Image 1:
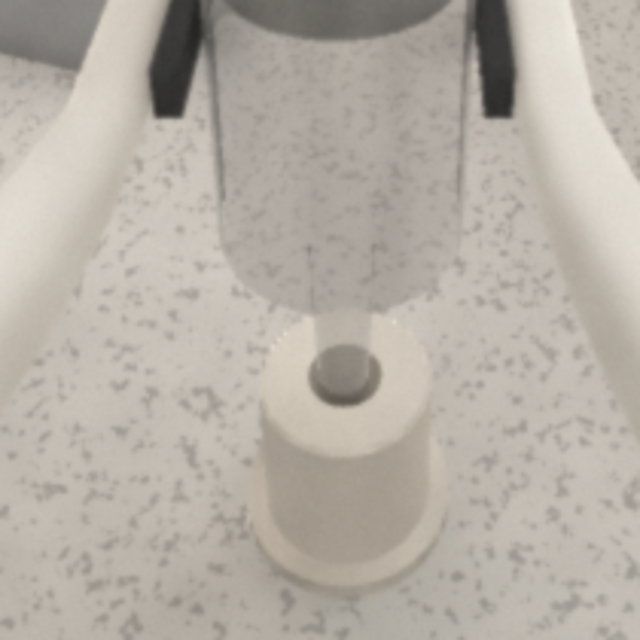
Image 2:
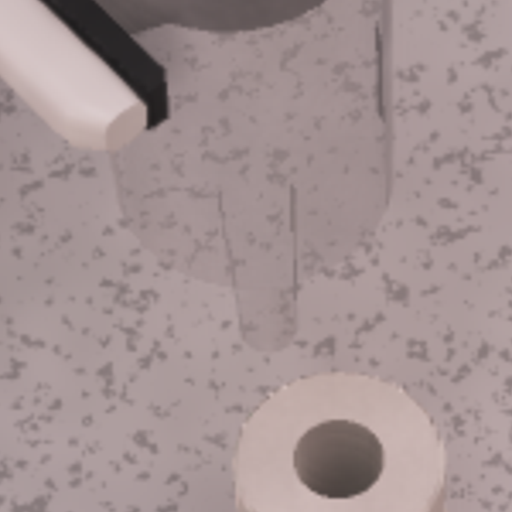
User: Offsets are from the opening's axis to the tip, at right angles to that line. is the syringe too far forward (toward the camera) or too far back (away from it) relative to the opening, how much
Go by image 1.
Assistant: too far forward, 7.3 mm

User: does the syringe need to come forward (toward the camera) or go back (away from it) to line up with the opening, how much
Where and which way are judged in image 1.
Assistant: back, 7.3 mm

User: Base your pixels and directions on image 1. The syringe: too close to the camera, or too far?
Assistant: Too close
